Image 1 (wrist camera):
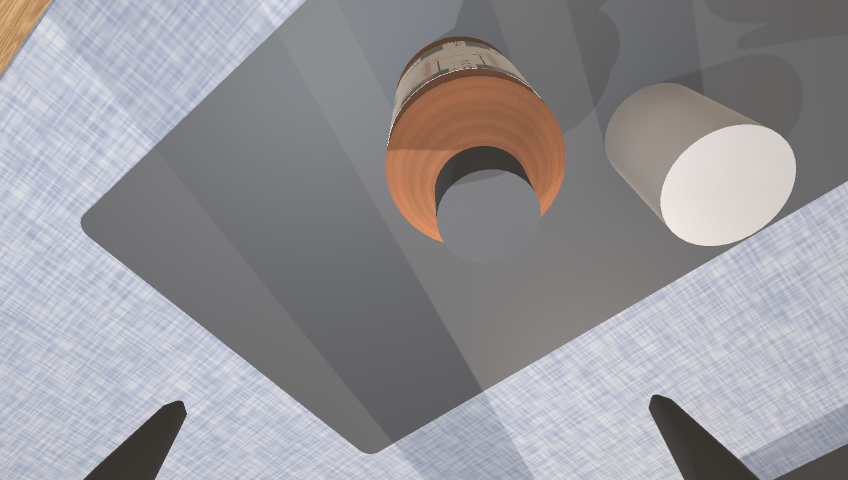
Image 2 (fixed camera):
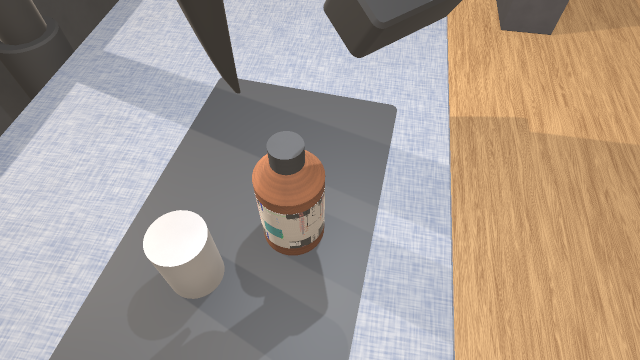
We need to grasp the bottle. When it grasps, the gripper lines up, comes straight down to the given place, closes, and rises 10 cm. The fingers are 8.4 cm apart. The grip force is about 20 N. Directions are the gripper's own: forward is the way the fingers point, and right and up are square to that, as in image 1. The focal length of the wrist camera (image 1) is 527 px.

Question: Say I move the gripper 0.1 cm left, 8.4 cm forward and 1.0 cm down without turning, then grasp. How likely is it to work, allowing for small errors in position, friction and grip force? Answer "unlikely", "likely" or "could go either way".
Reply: unlikely

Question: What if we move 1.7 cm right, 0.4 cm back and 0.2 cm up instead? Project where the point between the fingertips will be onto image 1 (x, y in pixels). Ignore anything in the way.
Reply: (514, 411)

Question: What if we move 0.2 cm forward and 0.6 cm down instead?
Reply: (418, 420)
